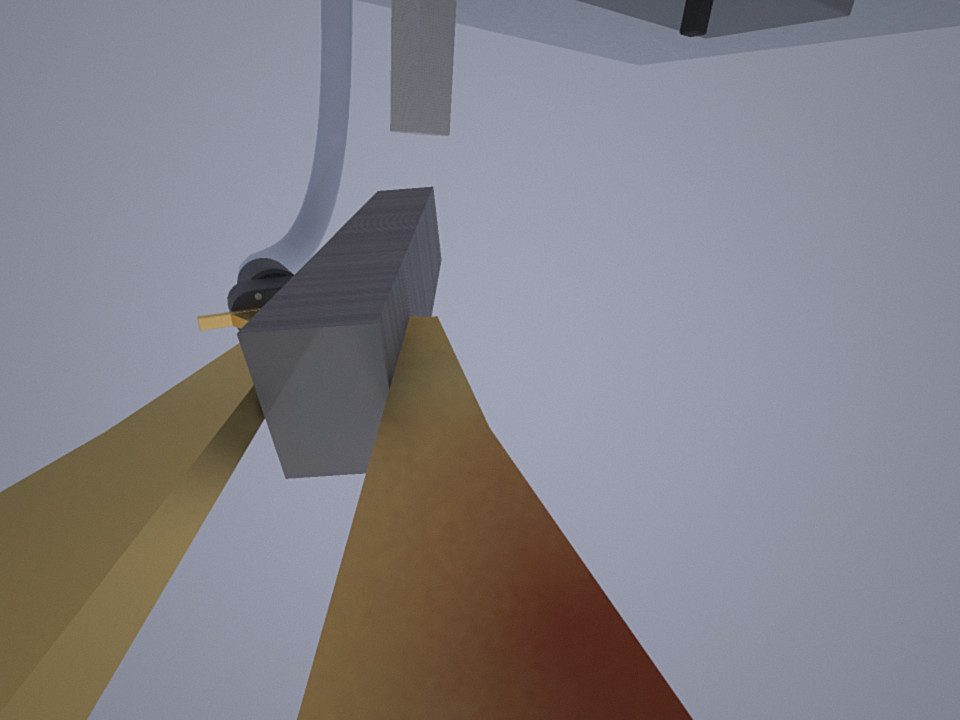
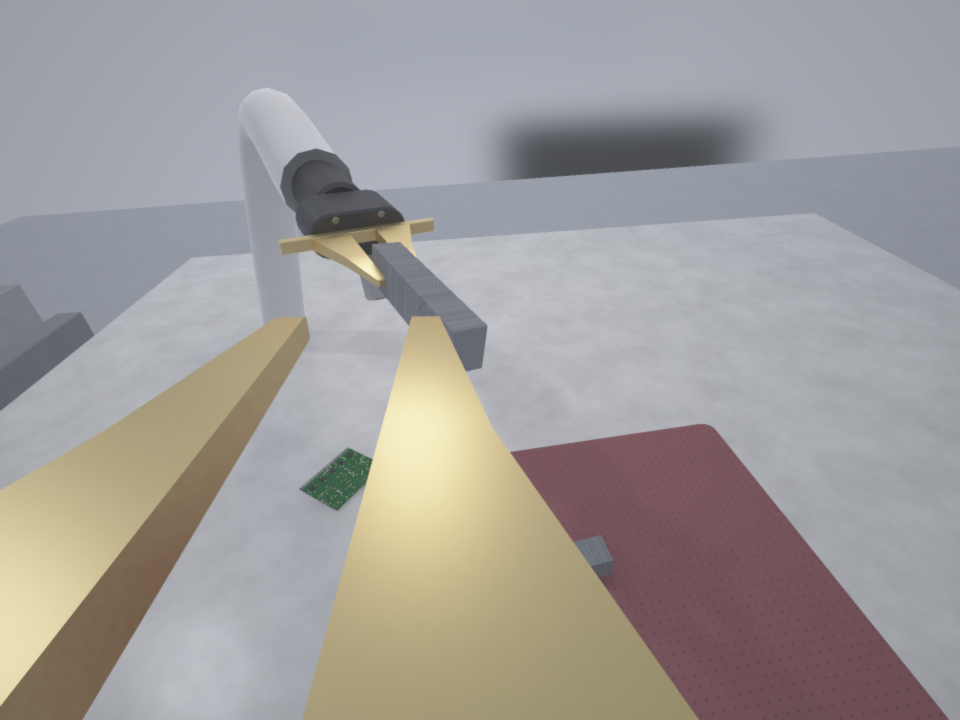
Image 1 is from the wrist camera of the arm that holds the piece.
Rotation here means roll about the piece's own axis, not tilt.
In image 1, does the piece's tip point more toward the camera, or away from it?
Away
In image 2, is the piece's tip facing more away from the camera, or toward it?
Toward
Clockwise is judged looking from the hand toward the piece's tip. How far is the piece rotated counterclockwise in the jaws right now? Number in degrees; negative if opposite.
+4.2
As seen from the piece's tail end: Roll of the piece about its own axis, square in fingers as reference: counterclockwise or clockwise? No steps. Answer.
Counterclockwise
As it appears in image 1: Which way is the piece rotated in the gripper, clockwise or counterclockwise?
Counterclockwise
